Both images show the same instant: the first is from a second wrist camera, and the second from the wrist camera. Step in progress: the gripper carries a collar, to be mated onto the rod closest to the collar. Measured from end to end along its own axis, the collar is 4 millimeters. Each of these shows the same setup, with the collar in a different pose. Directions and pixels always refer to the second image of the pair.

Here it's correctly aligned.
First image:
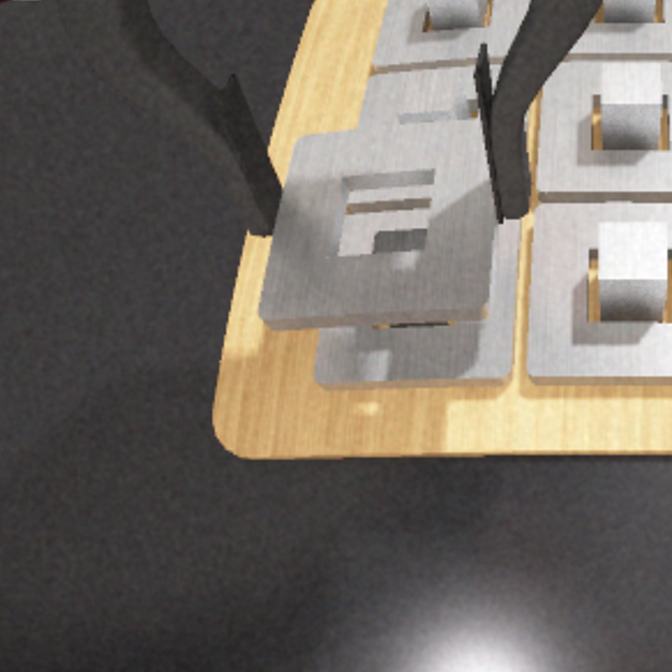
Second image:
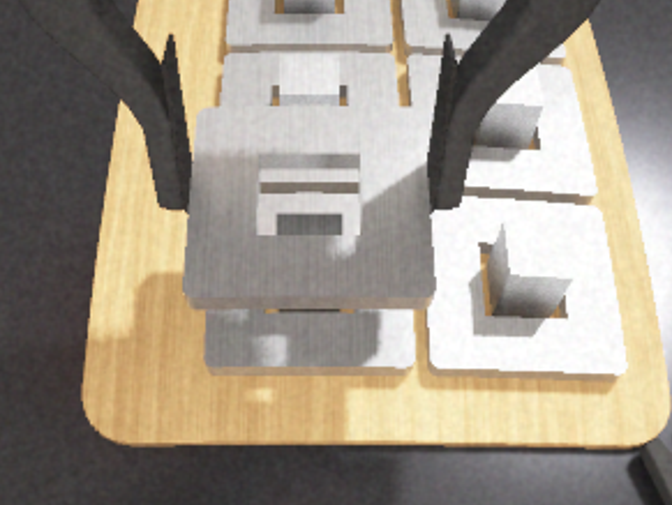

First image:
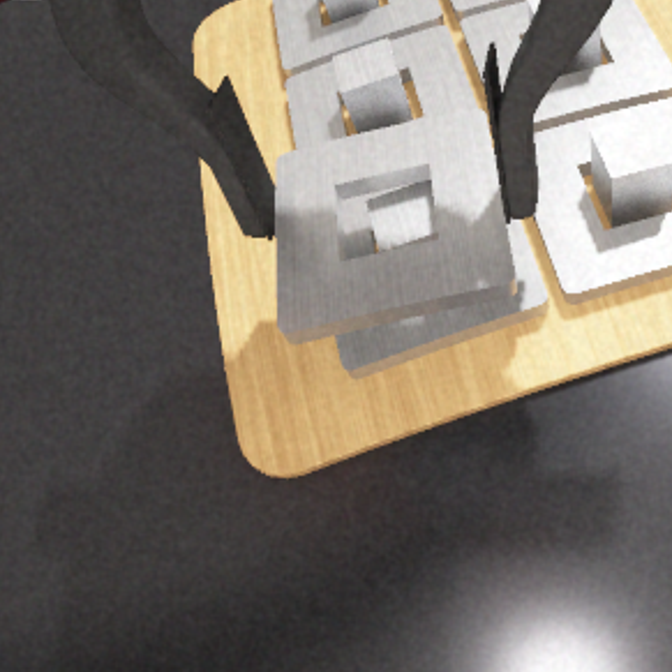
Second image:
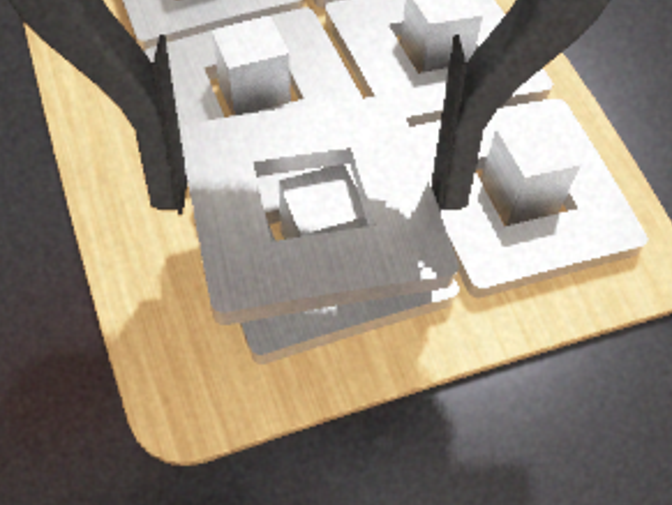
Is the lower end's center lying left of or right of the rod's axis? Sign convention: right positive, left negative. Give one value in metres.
-0.002
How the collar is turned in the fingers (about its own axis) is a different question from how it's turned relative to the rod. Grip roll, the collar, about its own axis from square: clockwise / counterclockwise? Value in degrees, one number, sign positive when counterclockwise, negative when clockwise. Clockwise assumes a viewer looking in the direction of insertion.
12
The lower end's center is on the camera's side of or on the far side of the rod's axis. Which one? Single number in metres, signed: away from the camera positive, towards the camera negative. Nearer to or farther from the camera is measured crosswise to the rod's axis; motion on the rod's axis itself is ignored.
-0.003
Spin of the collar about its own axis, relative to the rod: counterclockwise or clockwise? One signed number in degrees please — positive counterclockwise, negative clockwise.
-7

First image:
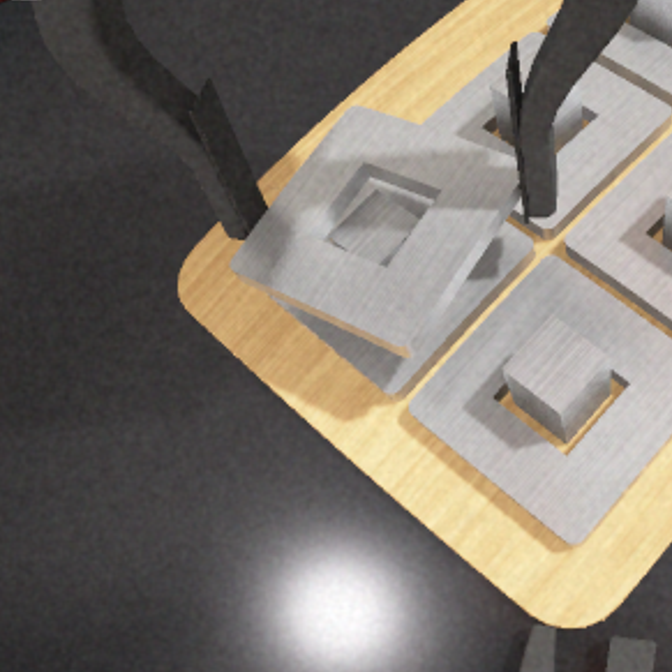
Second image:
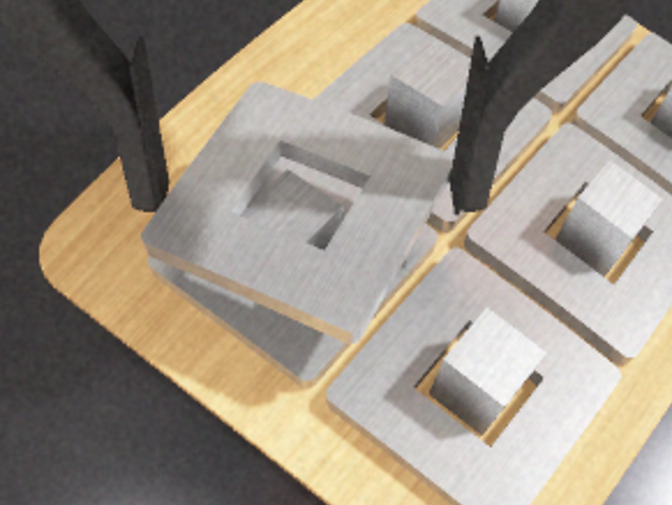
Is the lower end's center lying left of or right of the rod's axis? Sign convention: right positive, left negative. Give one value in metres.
0.002
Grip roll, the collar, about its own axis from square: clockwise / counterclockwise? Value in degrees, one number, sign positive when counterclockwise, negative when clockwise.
-27
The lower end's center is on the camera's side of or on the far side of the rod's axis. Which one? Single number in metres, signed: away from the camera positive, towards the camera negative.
0.000
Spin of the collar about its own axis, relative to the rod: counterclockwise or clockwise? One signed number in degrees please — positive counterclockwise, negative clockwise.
12

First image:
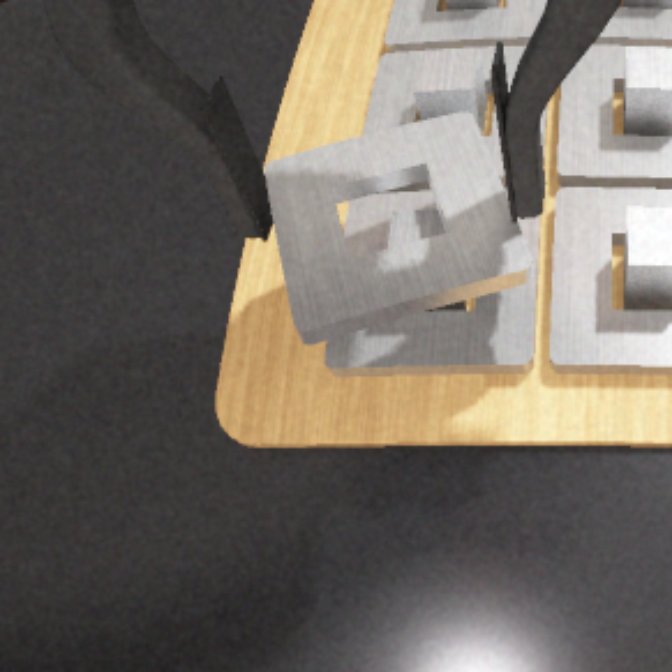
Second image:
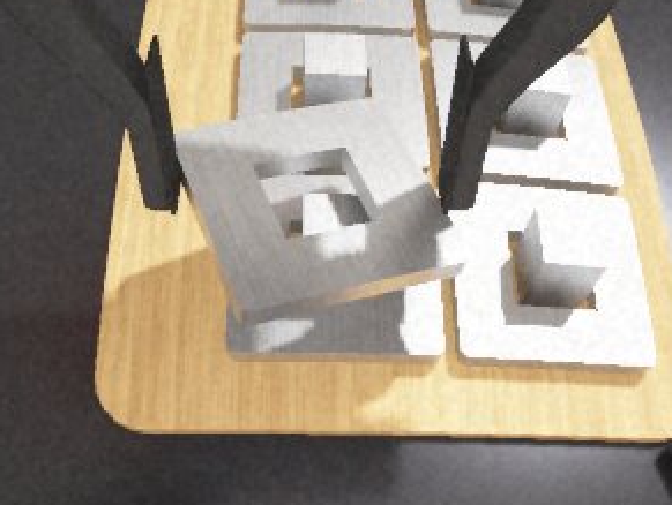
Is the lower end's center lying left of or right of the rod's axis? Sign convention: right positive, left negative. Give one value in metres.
-0.004
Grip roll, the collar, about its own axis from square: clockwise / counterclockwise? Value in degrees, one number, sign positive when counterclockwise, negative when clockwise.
21
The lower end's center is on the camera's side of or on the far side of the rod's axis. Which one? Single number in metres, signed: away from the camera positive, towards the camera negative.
0.000
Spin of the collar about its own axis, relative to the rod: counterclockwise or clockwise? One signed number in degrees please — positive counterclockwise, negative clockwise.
21

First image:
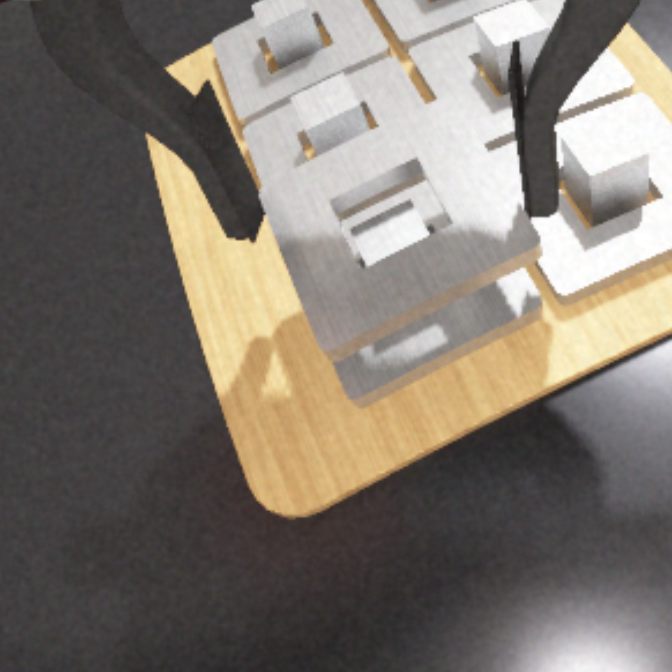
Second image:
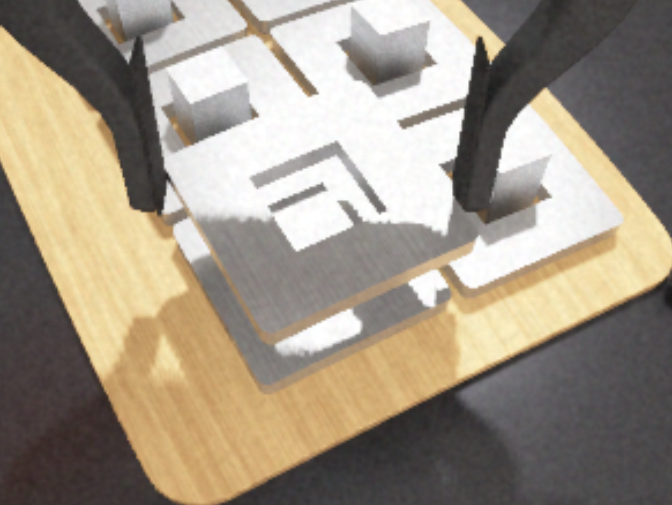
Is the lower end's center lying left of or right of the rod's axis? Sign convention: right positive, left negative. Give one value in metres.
0.001
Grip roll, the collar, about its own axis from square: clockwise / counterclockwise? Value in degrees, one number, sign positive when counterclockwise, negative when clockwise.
28
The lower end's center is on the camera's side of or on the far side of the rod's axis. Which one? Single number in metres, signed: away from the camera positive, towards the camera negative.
0.000
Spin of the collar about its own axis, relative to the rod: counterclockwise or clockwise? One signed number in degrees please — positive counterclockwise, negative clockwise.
0

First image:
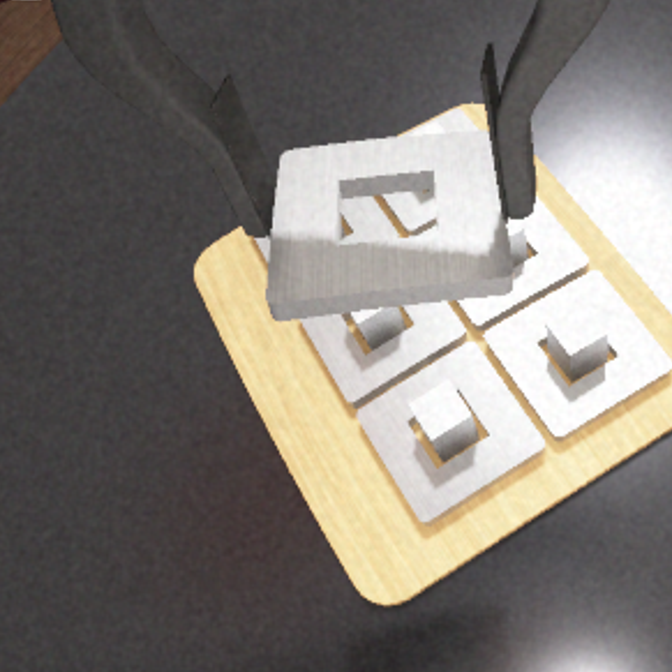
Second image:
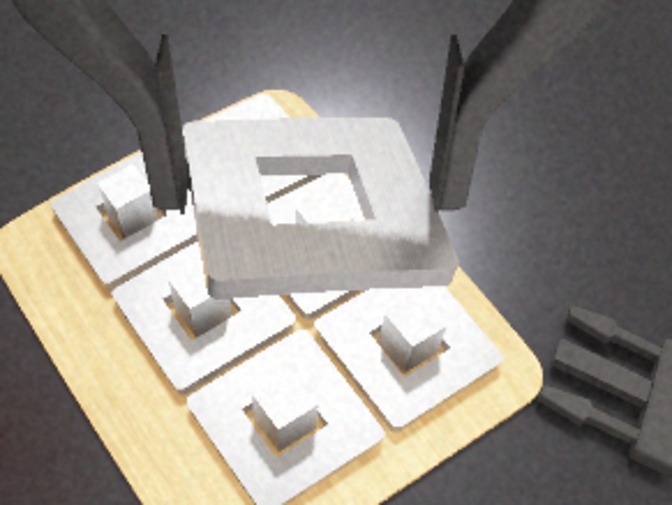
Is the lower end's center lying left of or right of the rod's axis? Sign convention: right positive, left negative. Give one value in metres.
0.004
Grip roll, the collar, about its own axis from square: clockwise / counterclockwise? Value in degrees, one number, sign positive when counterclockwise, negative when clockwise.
12
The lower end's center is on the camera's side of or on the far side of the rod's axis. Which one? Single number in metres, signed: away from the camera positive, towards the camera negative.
0.001
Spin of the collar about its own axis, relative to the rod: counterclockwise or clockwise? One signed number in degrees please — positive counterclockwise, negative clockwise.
-24
